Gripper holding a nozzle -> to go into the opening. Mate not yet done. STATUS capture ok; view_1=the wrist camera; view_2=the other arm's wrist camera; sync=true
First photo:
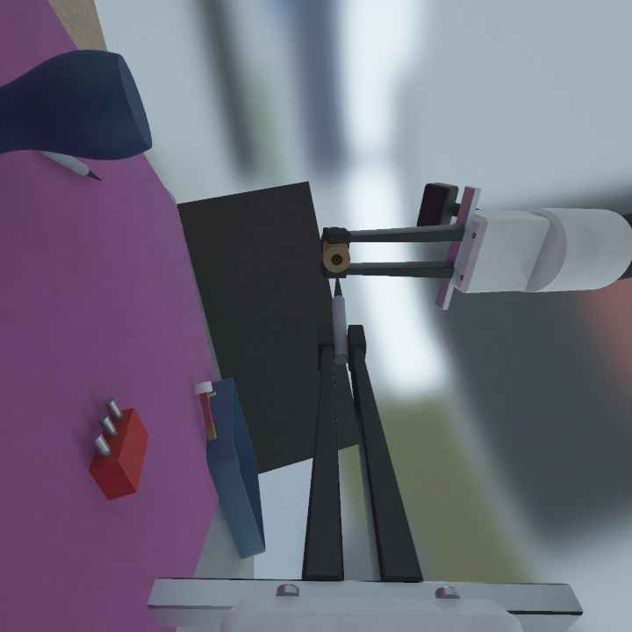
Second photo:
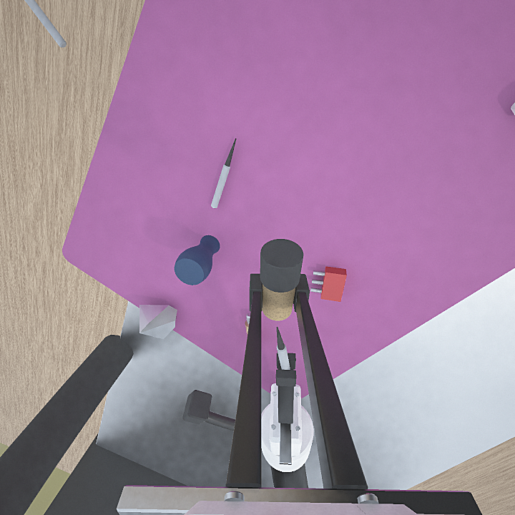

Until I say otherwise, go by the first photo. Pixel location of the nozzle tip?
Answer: (337, 274)
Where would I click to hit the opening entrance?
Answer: (336, 259)
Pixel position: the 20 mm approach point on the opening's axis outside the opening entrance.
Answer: (338, 270)
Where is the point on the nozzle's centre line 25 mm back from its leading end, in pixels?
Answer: (338, 297)
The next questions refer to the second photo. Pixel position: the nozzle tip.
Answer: (277, 327)
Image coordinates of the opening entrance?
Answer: (277, 307)
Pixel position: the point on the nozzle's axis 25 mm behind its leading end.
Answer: (280, 345)
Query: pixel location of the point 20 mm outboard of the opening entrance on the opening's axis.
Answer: (275, 325)
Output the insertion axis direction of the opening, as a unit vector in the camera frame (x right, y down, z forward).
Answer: [0.01, -0.71, -0.70]
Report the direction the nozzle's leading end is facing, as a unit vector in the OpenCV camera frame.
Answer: [-0.16, -0.70, -0.70]
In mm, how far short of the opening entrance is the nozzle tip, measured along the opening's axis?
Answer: 24 mm
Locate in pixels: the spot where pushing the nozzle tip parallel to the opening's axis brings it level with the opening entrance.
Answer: (279, 306)
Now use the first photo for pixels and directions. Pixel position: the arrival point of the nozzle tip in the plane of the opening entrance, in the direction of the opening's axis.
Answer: (335, 261)
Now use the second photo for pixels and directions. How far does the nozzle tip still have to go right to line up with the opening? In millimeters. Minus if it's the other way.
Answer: -1
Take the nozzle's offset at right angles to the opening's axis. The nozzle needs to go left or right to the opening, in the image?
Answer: Left
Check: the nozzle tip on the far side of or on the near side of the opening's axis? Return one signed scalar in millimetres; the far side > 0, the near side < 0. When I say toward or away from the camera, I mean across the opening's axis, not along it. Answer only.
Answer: 1
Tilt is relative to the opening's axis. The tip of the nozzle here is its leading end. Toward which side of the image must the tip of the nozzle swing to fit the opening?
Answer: Right
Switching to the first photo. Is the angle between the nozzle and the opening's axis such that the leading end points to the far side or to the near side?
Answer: near side
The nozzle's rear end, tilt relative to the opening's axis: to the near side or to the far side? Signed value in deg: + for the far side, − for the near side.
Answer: 9
